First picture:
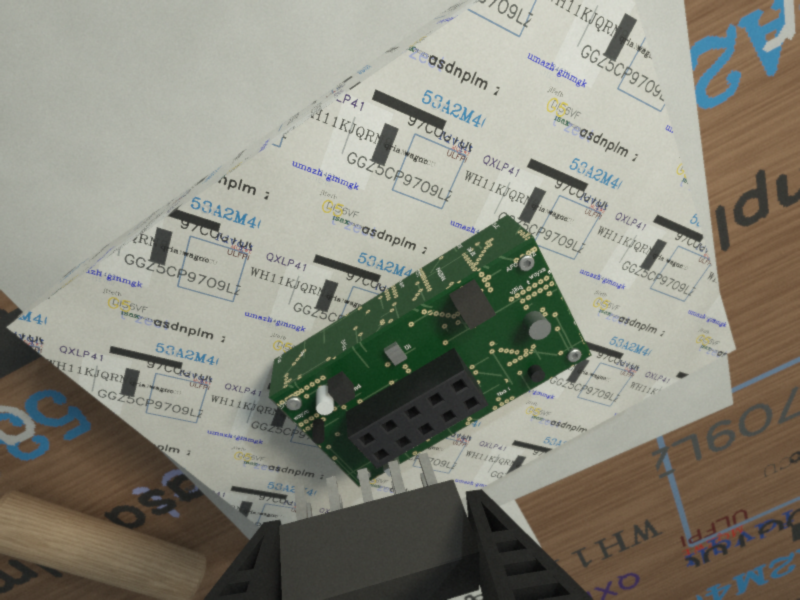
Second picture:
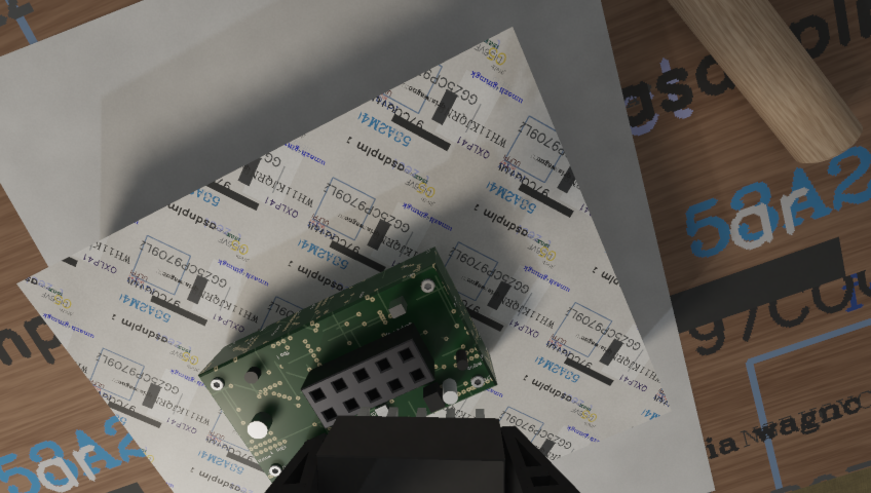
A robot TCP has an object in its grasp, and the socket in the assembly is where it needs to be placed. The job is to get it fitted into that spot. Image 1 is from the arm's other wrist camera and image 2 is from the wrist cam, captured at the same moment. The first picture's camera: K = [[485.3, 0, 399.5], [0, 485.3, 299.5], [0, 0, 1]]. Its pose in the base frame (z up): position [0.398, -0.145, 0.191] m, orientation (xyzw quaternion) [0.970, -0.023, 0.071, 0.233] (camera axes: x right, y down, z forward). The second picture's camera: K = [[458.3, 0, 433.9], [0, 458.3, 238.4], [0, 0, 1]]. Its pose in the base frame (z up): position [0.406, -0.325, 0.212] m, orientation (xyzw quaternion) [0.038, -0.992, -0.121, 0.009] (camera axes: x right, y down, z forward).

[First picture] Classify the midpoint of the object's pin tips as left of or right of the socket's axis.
Left
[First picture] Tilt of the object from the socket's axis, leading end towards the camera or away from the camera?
Towards
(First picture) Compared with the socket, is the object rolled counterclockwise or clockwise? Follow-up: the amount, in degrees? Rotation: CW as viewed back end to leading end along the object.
25° clockwise
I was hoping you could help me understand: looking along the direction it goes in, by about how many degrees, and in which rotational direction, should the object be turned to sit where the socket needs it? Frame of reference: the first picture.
25° counterclockwise
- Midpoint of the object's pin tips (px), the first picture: (364, 481)
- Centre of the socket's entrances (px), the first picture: (419, 422)
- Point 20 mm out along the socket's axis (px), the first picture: (433, 473)
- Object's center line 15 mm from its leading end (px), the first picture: (375, 535)
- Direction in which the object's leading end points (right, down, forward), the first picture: [-0.23, -0.55, 0.80]
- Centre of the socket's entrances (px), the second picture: (367, 385)
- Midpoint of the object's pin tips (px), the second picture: (422, 425)
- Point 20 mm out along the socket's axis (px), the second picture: (357, 425)
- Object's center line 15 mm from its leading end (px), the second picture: (416, 456)
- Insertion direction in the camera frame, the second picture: [-0.01, -0.24, 0.97]
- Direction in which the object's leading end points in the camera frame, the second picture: [0.07, -0.11, 0.99]
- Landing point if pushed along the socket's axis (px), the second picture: (423, 387)
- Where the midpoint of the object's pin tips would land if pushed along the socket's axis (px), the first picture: (359, 430)
